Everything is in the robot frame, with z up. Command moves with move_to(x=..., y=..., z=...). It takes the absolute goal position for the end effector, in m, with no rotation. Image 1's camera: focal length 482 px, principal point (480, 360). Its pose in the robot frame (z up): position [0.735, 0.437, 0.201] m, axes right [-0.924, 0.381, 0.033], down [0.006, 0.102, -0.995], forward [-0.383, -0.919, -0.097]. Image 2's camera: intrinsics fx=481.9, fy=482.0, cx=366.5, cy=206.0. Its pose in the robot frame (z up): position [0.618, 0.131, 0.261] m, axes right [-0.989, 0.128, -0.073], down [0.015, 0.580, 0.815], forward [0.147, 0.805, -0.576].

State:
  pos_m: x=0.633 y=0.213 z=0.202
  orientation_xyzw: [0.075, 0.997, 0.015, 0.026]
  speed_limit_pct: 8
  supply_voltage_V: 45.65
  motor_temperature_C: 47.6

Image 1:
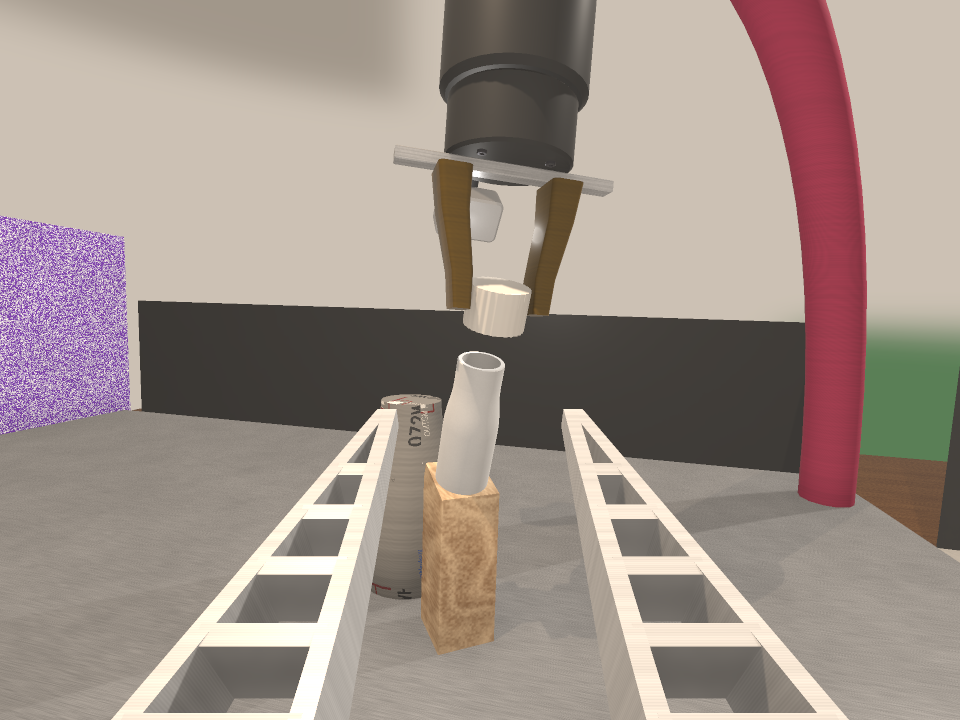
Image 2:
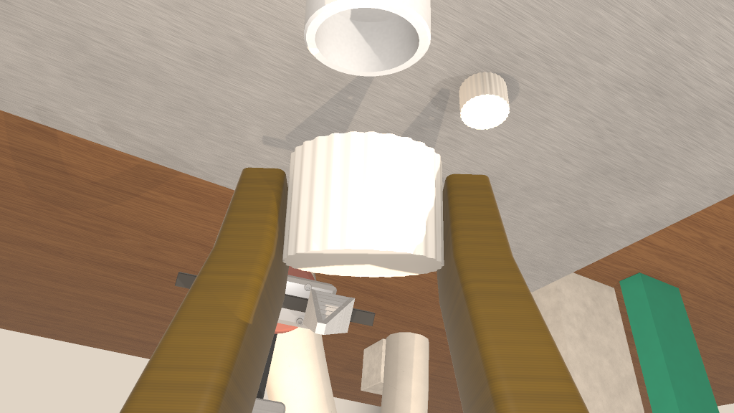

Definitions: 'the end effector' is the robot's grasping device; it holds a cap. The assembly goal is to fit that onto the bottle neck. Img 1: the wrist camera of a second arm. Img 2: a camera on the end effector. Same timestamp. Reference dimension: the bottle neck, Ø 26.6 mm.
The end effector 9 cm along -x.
move_to(x=0.543, y=0.213, z=0.202)

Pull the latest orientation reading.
[0.075, 0.997, 0.015, 0.026]
